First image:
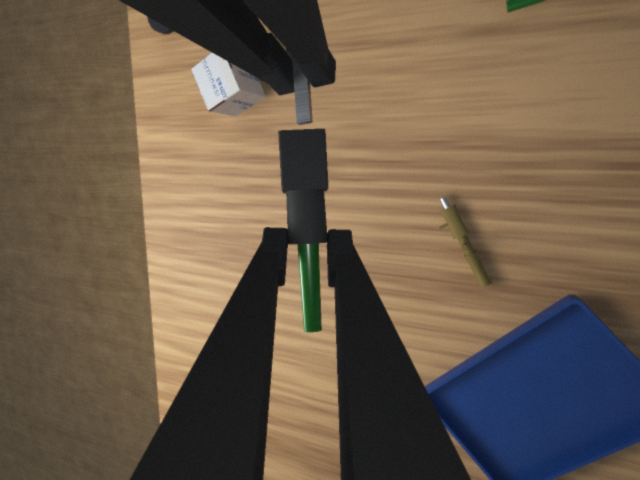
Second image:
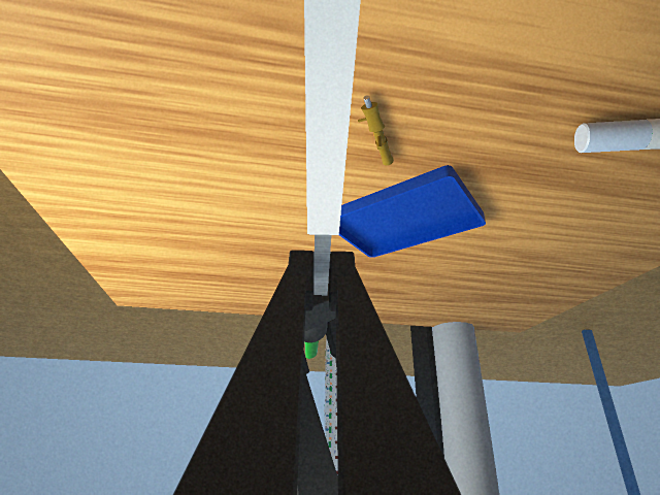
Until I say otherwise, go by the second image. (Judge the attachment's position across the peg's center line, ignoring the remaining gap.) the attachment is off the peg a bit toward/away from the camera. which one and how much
away, 2.9 mm
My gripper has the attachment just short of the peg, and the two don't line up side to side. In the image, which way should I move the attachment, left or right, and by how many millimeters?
Right, 2.8 mm
